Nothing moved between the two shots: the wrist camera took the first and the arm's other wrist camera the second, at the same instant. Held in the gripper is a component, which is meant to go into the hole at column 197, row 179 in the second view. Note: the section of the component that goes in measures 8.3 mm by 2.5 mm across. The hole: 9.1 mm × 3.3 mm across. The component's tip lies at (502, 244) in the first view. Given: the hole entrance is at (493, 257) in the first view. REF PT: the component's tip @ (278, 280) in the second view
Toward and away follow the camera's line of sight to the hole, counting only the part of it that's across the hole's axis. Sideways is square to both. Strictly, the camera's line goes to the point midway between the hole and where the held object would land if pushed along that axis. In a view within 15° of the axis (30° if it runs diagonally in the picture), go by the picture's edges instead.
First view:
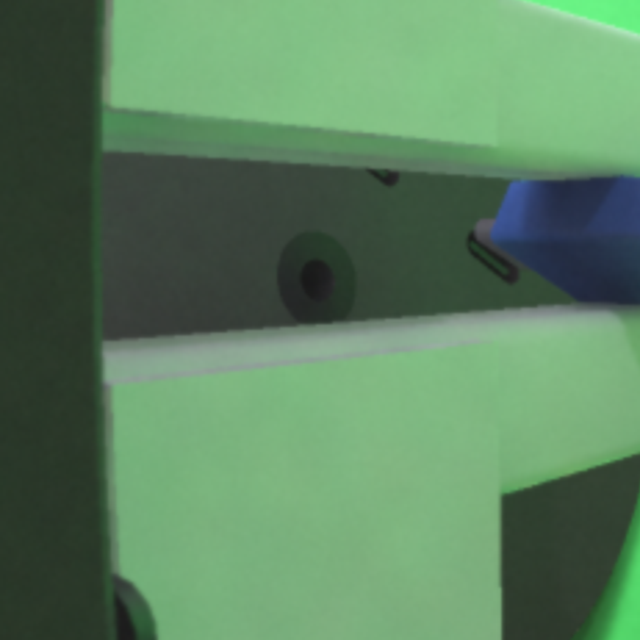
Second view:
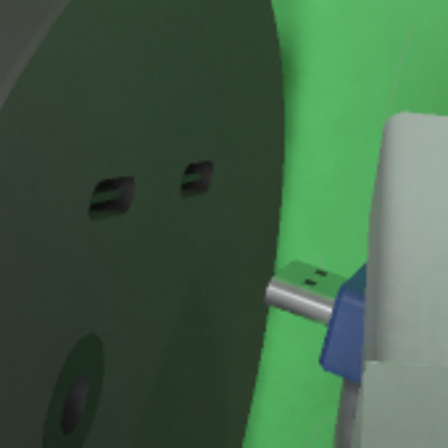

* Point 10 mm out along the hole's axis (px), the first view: (557, 244)
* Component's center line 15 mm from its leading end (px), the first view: (604, 244)
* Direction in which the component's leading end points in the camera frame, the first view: [-0.68, -0.01, 0.73]
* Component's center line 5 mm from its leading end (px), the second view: (328, 298)
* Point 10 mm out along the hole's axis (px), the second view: (289, 191)
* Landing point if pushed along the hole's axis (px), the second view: (149, 261)
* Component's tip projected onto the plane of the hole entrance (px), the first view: (420, 262)
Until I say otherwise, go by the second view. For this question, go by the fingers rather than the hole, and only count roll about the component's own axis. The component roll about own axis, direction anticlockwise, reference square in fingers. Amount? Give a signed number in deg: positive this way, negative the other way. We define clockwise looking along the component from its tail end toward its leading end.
-28.1
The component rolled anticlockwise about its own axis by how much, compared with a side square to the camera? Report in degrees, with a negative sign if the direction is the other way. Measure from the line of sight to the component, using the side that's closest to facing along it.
17.3
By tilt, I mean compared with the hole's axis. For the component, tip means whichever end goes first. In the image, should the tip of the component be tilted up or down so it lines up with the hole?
down
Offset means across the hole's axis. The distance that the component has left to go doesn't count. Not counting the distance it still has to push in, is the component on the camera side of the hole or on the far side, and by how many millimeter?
On the camera side, 8.2 mm.
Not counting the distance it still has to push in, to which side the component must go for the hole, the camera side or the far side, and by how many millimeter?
To the far side, 8.2 mm.
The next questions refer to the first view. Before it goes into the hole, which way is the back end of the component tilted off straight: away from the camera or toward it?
The back end is tilted 6.7° toward the camera.
